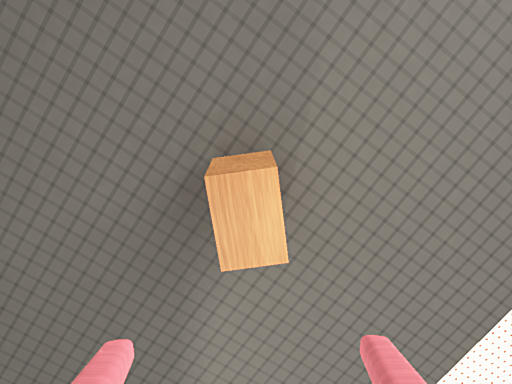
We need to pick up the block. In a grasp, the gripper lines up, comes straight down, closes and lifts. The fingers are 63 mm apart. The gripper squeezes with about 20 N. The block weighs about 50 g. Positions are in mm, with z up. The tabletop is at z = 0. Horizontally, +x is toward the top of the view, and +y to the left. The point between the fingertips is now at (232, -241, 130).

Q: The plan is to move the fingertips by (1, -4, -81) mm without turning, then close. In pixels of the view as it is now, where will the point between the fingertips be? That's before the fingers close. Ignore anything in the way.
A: (255, 231)

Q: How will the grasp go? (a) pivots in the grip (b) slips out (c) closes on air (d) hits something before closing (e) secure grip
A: c
